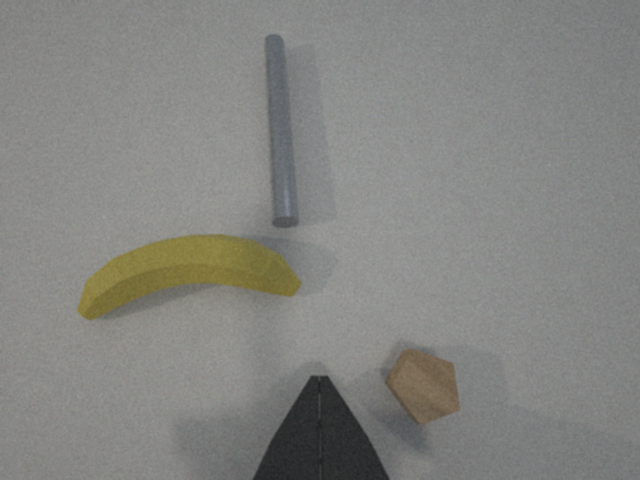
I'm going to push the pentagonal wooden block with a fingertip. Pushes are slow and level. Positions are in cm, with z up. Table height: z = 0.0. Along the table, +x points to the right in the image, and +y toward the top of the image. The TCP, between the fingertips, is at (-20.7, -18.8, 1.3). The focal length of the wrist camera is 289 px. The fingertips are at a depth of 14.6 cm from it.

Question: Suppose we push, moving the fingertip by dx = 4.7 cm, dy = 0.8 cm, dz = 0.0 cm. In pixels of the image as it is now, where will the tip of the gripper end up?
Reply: (410, 366)

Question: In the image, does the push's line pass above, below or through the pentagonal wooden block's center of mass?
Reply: Above it

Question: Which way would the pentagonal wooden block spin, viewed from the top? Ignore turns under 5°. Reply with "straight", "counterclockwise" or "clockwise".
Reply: clockwise
